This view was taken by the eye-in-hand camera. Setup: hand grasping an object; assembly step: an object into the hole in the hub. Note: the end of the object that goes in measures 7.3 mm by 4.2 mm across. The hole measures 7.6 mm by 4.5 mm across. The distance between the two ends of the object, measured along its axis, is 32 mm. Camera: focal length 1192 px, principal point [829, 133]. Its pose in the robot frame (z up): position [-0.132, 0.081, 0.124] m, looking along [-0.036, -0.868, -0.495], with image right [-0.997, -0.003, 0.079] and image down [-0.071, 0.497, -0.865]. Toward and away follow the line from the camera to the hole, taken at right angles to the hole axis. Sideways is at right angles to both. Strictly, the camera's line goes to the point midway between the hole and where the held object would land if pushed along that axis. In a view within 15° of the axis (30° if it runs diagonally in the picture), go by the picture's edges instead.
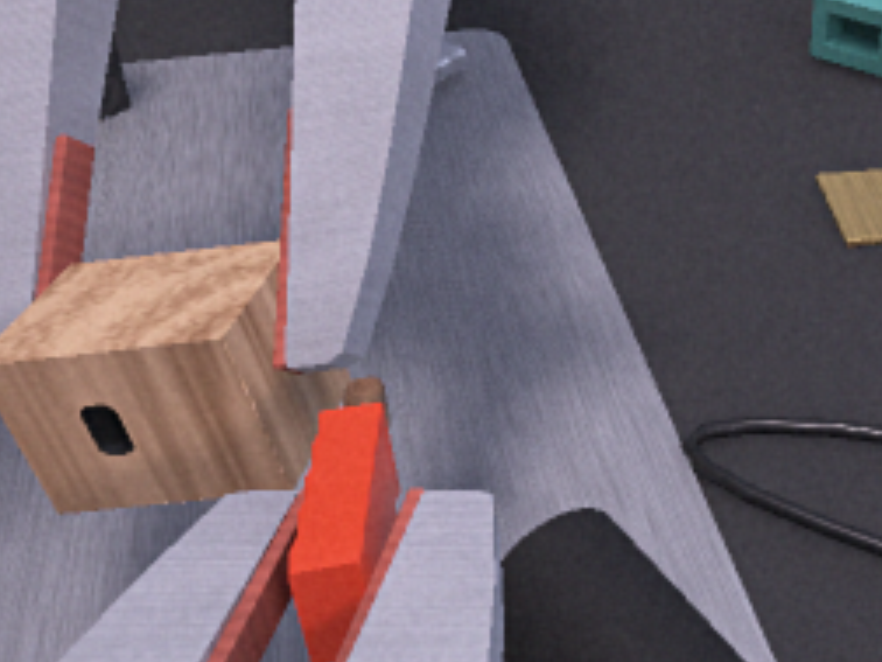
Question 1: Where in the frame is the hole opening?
[107, 430]
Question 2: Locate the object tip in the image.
[368, 402]
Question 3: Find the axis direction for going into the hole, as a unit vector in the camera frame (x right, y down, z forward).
[0.00, -0.46, 0.89]
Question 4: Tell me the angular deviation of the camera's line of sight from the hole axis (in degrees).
50°
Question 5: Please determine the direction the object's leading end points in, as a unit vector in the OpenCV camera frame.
[-0.24, -0.41, 0.88]
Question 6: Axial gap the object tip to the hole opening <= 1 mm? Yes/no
Yes
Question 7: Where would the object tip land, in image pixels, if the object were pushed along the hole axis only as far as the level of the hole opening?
[370, 398]
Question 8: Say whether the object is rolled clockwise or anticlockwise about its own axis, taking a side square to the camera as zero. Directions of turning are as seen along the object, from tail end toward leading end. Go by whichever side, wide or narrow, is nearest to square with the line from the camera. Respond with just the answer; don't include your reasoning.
Anticlockwise
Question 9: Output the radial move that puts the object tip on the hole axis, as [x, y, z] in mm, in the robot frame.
[31.4, 0.3, -7.4]
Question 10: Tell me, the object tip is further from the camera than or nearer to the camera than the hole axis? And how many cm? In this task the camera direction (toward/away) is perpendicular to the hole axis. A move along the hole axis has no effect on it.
Nearer, 2.3 cm
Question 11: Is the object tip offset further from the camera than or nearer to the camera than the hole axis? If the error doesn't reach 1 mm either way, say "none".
Nearer
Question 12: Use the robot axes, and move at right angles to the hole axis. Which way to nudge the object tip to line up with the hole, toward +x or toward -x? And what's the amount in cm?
+x, 3.1 cm
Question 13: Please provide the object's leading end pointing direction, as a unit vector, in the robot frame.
[0.24, -0.97, -0.10]
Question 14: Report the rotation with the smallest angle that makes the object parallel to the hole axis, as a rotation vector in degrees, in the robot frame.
[-4, 1, -14]
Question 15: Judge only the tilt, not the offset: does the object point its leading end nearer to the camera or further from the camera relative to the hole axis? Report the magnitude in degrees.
Further, 10°
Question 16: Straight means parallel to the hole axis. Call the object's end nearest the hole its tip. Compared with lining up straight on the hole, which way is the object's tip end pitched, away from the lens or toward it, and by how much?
Away from the lens, 10°
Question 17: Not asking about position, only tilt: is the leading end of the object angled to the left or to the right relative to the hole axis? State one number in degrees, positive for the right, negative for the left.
-10
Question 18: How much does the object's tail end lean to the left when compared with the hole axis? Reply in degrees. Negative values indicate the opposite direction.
-10
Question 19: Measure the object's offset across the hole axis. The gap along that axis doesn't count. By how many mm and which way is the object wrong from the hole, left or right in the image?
23 mm right
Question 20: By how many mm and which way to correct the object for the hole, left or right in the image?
23 mm left
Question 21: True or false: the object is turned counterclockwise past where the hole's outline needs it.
False
